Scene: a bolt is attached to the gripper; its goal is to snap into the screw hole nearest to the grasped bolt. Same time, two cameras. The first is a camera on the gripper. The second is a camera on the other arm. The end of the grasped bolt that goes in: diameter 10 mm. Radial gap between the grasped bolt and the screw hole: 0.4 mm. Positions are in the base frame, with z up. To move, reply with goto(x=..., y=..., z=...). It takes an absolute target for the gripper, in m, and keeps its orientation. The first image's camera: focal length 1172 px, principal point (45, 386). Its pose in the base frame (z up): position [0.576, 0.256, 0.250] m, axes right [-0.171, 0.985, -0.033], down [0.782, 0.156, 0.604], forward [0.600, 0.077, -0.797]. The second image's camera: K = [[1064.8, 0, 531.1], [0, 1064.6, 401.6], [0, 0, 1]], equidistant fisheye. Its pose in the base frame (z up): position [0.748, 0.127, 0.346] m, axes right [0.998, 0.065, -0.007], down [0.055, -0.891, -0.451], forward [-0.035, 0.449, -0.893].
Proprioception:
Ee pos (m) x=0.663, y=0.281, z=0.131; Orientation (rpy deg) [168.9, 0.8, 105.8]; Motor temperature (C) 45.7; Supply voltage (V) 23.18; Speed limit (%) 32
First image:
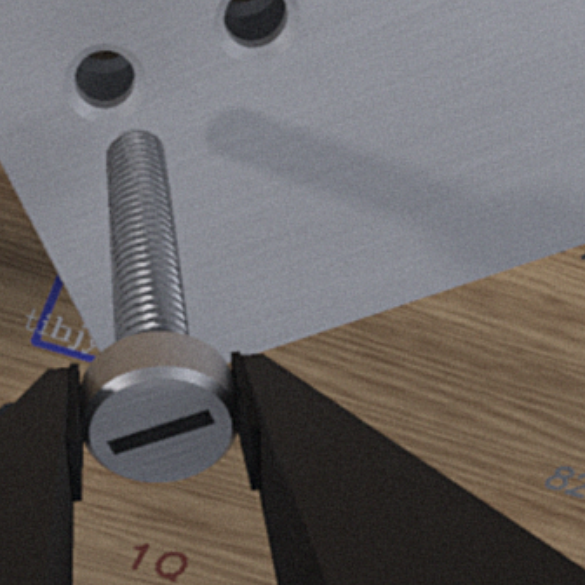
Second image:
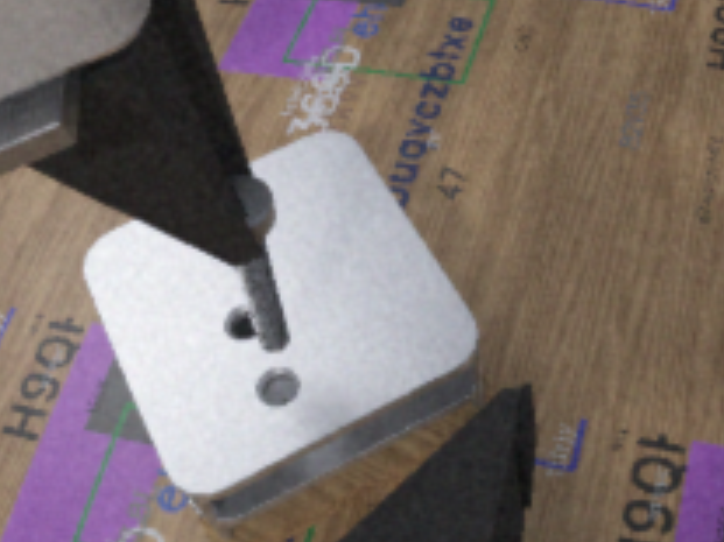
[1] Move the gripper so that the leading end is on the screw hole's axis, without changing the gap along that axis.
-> goto(x=0.660, y=0.276, z=0.131)
